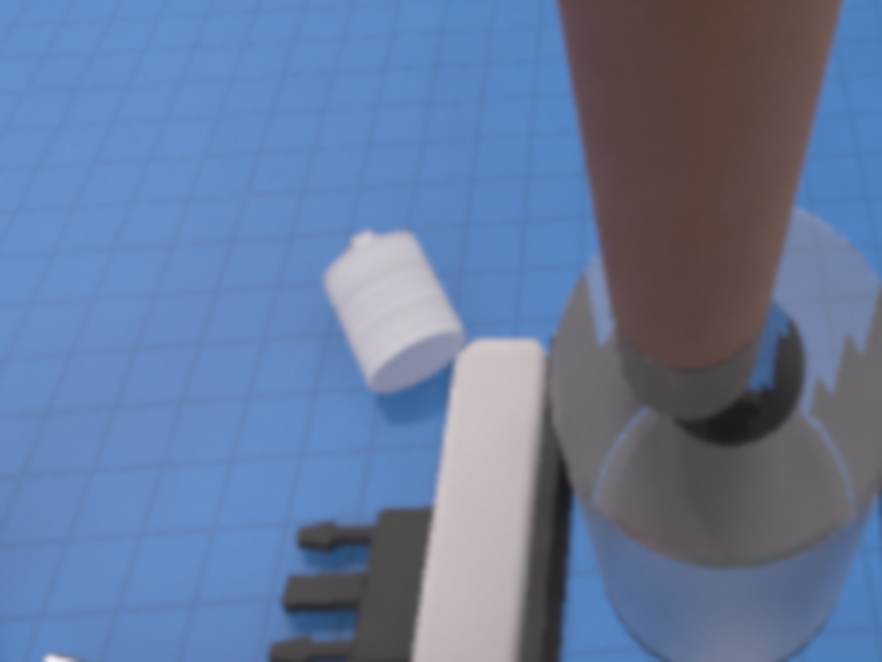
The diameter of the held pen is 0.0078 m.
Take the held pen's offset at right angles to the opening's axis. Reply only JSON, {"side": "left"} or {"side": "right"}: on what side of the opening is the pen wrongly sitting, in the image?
{"side": "left"}
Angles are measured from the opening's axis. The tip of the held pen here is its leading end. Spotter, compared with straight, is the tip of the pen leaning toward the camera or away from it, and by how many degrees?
Away from the camera, 7°
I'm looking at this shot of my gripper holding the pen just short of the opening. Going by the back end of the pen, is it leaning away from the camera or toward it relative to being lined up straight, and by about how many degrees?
Toward the camera, 7°
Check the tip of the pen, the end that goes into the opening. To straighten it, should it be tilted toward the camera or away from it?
Toward the camera
